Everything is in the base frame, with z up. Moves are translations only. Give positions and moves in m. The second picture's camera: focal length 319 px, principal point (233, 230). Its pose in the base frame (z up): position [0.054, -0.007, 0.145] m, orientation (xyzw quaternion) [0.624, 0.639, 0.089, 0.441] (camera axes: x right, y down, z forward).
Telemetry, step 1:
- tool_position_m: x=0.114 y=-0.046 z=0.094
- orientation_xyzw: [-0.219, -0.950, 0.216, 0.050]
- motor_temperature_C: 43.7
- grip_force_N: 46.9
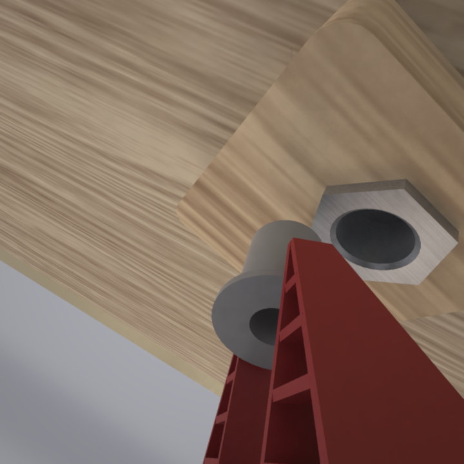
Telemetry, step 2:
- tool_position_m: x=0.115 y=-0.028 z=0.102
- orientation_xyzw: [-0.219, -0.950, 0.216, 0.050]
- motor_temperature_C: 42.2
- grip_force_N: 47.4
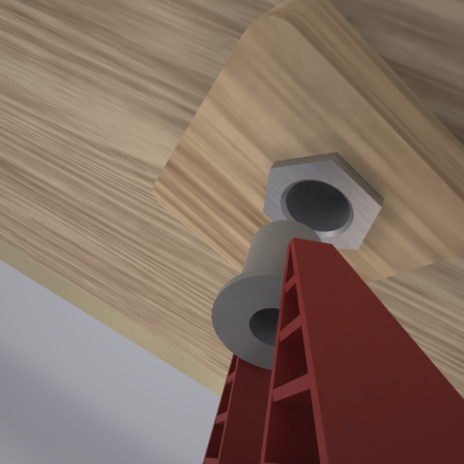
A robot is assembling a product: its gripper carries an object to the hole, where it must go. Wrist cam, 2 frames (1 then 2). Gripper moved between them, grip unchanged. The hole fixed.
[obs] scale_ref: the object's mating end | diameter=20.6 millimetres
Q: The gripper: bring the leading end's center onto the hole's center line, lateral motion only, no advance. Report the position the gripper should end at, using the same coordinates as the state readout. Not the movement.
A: x=0.116 y=-0.026 z=0.102
